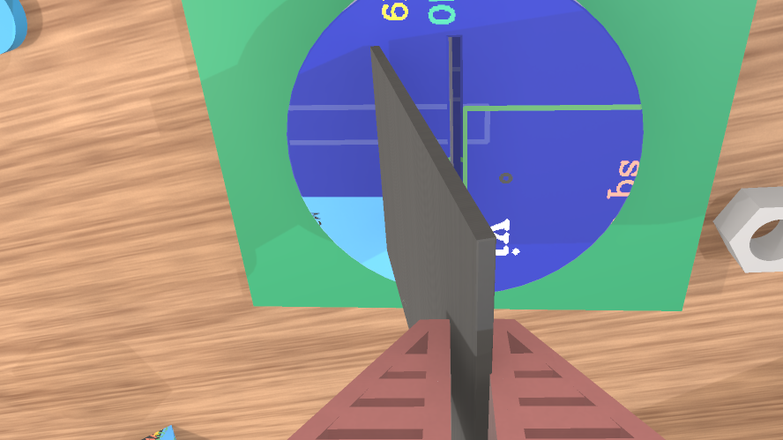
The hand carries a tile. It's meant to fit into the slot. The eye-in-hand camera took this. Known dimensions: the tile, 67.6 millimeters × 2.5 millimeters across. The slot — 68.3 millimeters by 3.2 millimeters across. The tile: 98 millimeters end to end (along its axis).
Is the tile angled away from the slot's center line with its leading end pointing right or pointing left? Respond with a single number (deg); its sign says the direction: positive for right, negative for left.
-16
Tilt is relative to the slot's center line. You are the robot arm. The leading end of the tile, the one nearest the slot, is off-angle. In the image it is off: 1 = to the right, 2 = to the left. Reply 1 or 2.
2
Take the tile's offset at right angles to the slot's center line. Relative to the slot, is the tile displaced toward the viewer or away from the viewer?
Away from the viewer
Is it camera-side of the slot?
No.
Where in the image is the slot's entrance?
(455, 151)
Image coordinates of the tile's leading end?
(383, 158)
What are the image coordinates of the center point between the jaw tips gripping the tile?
(466, 358)
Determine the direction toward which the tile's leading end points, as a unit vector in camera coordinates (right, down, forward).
[-0.23, -0.46, 0.86]
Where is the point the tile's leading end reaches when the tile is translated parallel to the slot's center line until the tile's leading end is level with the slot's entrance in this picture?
(384, 154)
